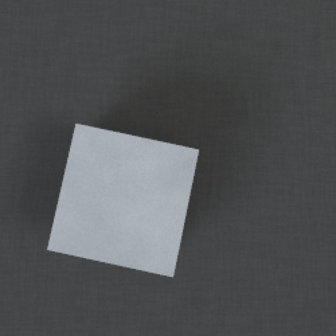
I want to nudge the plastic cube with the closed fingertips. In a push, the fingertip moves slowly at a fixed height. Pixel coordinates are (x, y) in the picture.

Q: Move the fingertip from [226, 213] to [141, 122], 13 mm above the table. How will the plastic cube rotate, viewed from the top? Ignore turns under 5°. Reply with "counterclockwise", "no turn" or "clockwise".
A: counterclockwise
